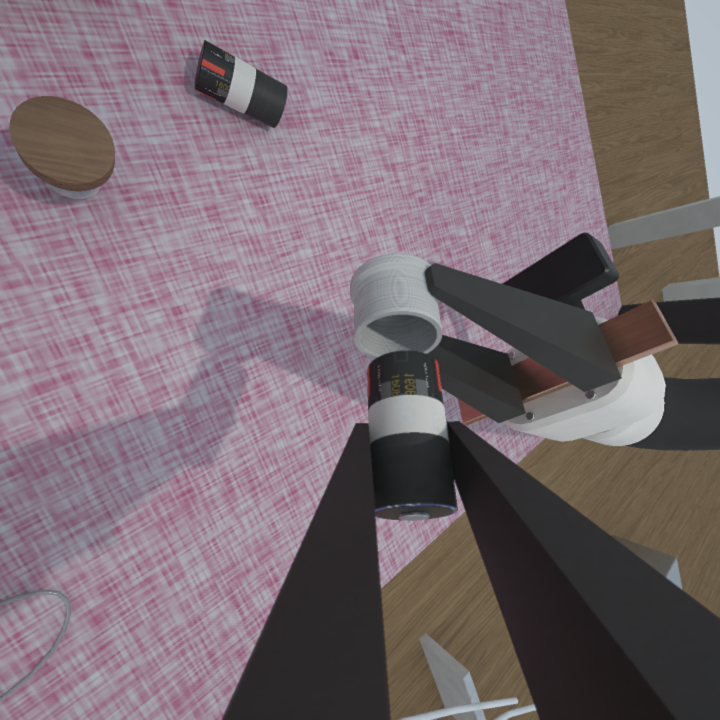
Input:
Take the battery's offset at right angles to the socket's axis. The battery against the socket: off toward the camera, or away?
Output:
away
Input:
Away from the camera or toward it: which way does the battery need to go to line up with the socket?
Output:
toward
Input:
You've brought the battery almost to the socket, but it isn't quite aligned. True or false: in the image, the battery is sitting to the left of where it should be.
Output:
False
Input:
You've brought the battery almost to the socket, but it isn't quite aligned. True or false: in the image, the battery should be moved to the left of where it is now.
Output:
True
